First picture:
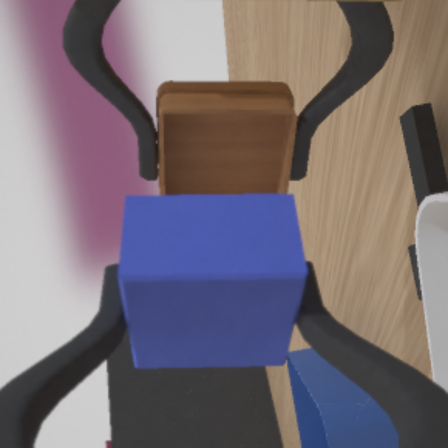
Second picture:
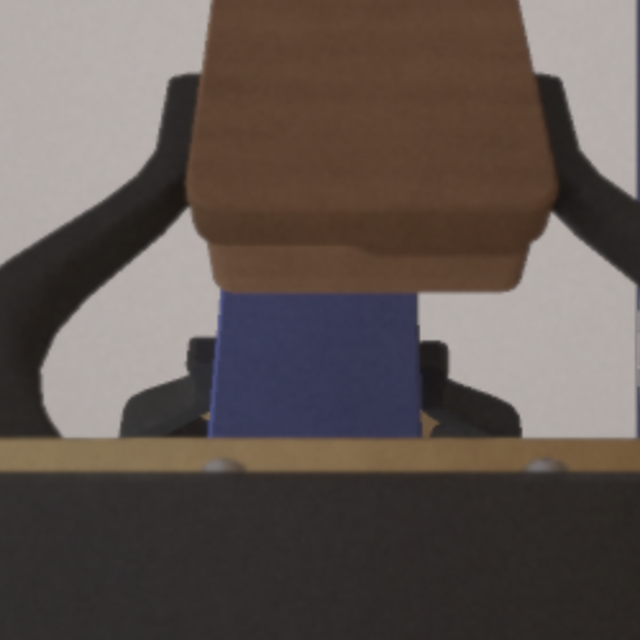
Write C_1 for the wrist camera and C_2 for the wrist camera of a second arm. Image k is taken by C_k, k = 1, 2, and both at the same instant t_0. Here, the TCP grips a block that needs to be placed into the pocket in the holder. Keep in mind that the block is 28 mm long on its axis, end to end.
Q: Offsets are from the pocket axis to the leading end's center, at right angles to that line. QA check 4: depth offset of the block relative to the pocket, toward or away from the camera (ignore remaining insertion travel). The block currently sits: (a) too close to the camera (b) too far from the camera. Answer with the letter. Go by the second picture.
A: a
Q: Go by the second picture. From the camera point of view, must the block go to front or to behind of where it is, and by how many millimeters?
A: To behind, 5 mm
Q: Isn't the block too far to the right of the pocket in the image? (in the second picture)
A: No
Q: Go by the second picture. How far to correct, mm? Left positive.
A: -9 mm
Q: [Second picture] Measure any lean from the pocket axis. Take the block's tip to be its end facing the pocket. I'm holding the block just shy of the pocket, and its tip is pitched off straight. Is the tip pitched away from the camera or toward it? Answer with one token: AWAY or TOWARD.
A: TOWARD
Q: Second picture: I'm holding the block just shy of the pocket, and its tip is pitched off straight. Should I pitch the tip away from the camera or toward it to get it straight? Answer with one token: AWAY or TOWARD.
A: AWAY
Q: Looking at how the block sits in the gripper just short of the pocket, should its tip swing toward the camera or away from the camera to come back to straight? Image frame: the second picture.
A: Its tip should swing 13° away from the camera.
